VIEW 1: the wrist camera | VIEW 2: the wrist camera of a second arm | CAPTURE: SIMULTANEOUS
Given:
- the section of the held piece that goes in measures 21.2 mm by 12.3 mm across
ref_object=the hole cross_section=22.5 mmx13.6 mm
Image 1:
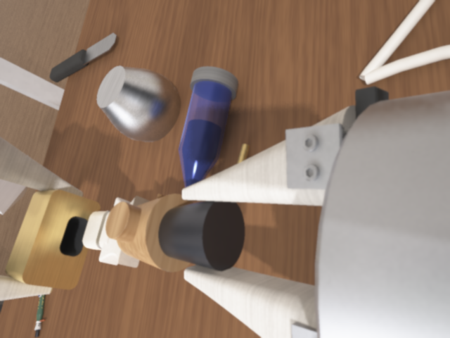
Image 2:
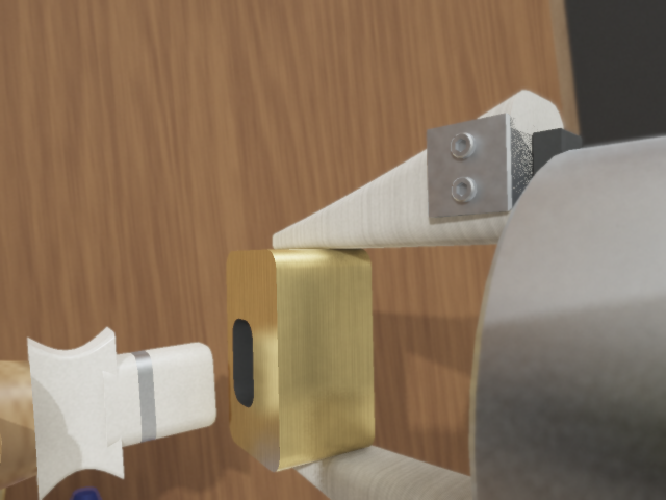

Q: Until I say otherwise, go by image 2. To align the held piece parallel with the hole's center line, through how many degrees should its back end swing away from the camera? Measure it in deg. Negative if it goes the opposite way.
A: -1

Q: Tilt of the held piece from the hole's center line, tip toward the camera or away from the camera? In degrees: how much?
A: toward, 1°

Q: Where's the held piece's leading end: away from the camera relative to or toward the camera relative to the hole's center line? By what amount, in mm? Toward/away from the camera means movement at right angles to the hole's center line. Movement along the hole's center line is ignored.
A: away, 8.3 mm

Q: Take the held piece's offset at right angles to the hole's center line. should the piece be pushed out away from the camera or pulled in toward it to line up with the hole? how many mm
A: pulled in toward the camera, 8.3 mm

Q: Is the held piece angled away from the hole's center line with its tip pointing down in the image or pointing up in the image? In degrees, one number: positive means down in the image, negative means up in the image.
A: -2

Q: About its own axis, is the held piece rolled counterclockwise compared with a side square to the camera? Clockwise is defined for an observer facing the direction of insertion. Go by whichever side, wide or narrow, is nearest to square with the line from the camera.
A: no

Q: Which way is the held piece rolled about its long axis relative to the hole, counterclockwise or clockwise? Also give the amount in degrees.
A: clockwise, 1°

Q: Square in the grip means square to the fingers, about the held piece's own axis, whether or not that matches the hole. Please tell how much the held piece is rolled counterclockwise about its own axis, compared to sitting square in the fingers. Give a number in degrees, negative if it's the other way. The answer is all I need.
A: -22
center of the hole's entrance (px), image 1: (74, 236)
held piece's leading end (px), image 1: (95, 230)
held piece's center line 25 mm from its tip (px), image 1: (119, 230)
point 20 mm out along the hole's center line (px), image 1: (91, 238)
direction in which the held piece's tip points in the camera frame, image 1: [-0.76, 0.10, 0.65]
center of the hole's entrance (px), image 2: (242, 362)
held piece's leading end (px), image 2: (207, 382)
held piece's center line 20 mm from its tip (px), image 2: (127, 398)
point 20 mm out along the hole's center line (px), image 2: (165, 372)
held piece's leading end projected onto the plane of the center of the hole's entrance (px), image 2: (232, 378)
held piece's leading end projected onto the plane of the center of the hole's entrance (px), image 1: (89, 229)

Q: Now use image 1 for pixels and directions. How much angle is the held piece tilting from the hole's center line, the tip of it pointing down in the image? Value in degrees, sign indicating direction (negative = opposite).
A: 3

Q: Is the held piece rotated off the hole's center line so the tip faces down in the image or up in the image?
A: down
